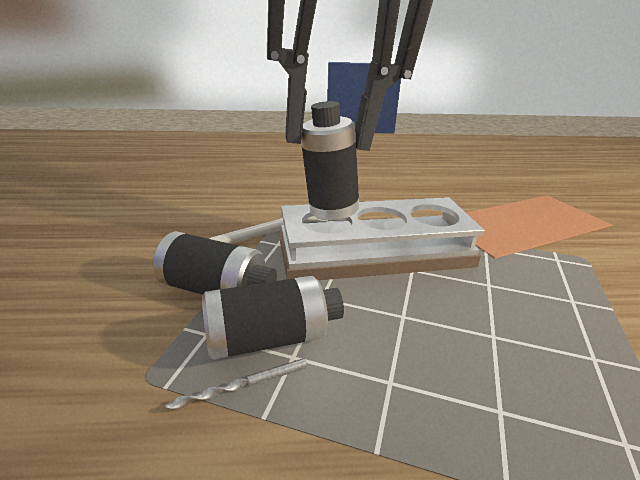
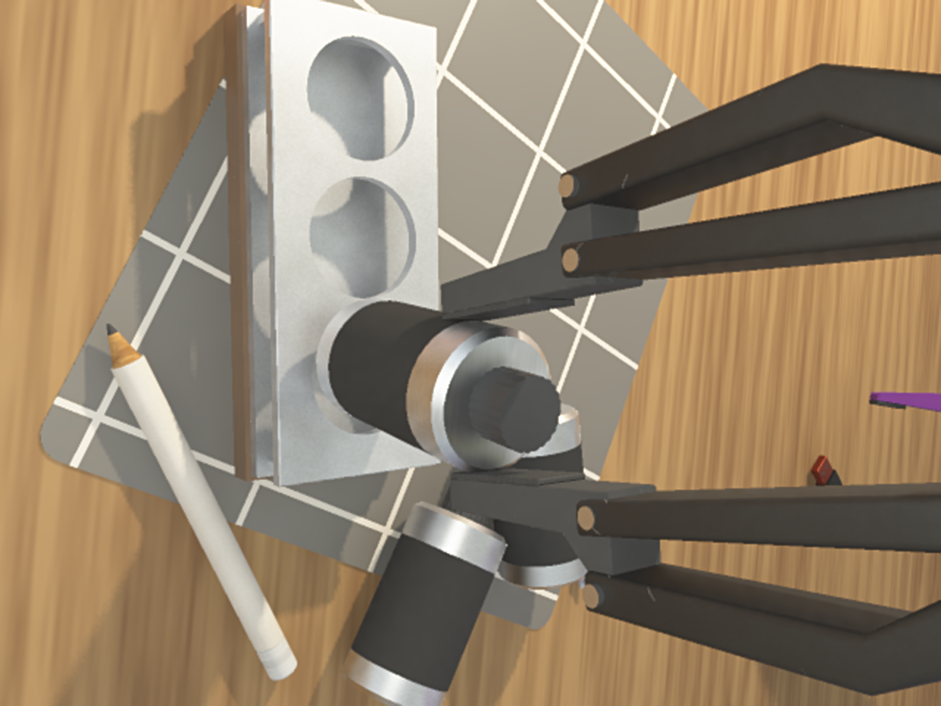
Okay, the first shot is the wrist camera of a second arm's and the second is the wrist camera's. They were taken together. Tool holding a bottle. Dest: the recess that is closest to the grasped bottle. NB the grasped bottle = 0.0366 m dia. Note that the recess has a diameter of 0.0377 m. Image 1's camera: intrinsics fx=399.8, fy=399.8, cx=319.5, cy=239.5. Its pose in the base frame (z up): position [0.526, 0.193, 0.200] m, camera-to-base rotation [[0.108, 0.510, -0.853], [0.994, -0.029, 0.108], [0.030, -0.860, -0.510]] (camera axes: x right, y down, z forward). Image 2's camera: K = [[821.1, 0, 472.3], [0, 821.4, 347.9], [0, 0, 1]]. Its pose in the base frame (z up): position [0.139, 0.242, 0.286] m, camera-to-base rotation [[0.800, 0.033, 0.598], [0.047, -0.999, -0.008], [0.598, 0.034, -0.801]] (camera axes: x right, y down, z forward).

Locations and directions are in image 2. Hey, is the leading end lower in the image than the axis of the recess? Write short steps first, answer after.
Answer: Leading end at (369, 356), recess at (367, 374)
Gap along the axis ≈ 7.0 mm
Pushed straight in, it lands at (357, 355)
Its miss has a component of 17.7 px up in the image
Scale that way ≈ 3.22 px/mm
Offset = 17.7 / 3.22 = 5.5 mm
So: No

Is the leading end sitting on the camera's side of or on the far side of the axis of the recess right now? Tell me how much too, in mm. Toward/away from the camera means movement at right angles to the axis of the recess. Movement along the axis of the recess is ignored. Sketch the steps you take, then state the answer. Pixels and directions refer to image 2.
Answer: Image 2: leading end at (369, 356), recess at (367, 374)
Image 1: leading end at (334, 210), recess at (327, 220)
Let g be the gap along the axis, d the offset away from image 2's camera, and s the offset downward in image 2
s ≈ -5.5 mm
In image 2 it looks -0.1 mm out along the axis: 0.49 g + 0.87 d + 0.02 s = -0.1
In image 1 it looks 8.3 mm out along the axis: 0.88 g - 0.47 d - 0.03 s = 8.3
Solving: g = 7.1 mm, d = -4.0 mm
So: 4.0 mm to the camera's side

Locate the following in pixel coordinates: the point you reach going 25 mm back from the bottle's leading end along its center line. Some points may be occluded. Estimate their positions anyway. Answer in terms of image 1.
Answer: (331, 178)

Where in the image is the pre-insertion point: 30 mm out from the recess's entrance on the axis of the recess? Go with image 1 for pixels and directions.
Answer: (328, 183)

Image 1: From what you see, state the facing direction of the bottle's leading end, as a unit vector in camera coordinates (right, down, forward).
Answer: [0.10, 0.85, 0.52]

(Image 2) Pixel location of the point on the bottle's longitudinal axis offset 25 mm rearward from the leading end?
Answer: (412, 372)

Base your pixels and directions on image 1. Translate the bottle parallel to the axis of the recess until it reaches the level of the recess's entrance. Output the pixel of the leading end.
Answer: (334, 218)

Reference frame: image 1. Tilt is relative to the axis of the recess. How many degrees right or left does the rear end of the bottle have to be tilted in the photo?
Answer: 7° right.

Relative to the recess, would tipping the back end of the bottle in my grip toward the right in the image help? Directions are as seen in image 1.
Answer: Yes
